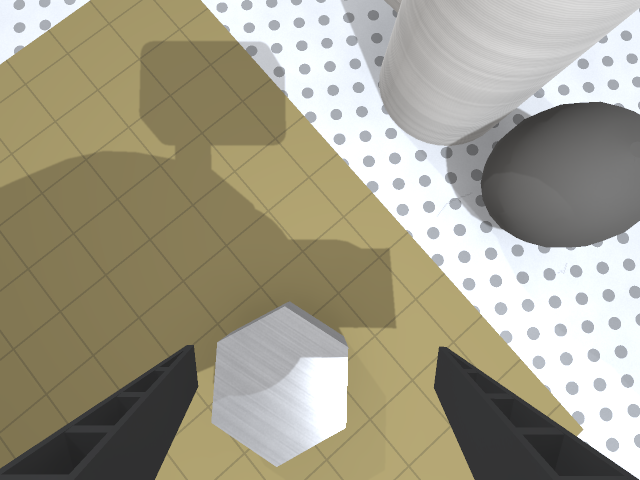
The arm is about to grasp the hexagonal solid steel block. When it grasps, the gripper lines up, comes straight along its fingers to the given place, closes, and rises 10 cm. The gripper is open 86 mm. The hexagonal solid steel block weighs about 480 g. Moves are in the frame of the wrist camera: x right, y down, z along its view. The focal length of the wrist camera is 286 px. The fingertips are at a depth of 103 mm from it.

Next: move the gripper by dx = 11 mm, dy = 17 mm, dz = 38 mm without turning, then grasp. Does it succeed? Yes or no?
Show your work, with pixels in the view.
Open fingertips: (252, 367) and (427, 368)
Their height above the table: 6 mm
Way in: a finger hits the hexagonal solid steel block at (239, 414).
Answer: No
